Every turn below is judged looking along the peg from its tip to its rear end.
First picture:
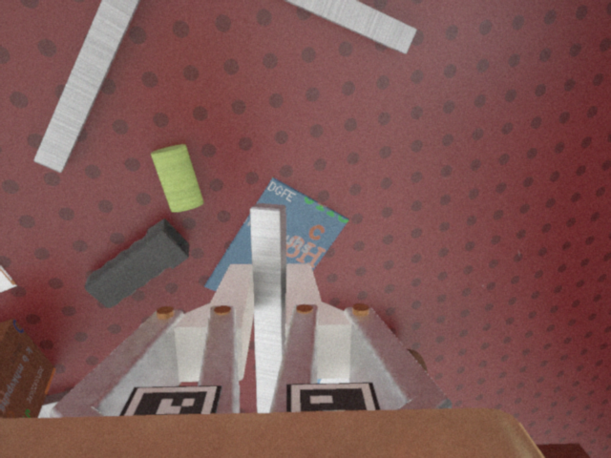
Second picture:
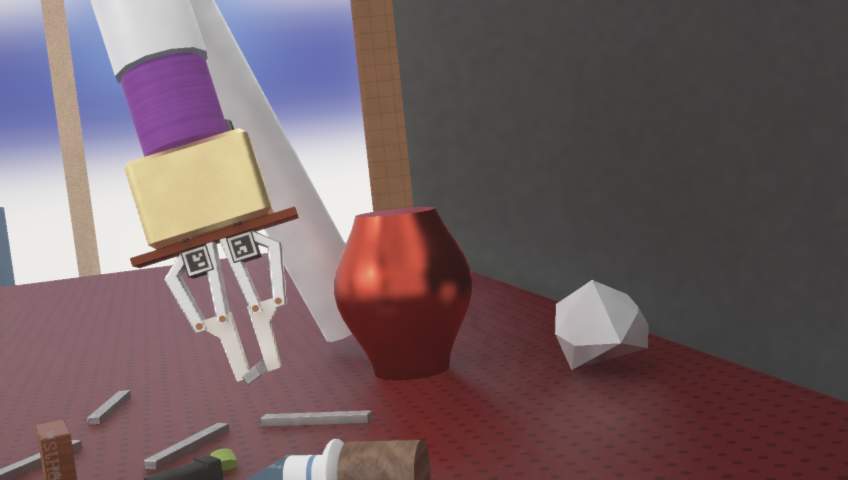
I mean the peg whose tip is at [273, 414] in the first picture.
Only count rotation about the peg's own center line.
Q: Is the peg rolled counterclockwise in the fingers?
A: Yes
